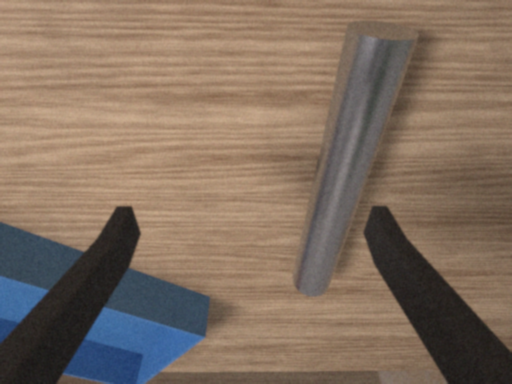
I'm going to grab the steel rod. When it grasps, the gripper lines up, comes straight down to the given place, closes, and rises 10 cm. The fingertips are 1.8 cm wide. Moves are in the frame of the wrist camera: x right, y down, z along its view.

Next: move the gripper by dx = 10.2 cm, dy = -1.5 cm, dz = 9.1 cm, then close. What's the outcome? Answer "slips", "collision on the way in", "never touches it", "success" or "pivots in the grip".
collision on the way in

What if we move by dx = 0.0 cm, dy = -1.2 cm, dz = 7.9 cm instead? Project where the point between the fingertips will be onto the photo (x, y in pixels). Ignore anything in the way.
[253, 192]

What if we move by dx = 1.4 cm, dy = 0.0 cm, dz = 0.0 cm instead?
[283, 220]

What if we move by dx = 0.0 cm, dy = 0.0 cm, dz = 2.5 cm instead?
[253, 216]

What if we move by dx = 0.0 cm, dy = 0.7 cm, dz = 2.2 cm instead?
[253, 230]

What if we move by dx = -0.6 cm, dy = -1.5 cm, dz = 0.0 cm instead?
[239, 185]

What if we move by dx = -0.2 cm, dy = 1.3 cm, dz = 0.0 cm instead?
[247, 250]

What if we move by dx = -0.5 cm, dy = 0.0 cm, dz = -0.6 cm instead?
[239, 221]

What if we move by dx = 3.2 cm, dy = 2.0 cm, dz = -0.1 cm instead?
[325, 266]
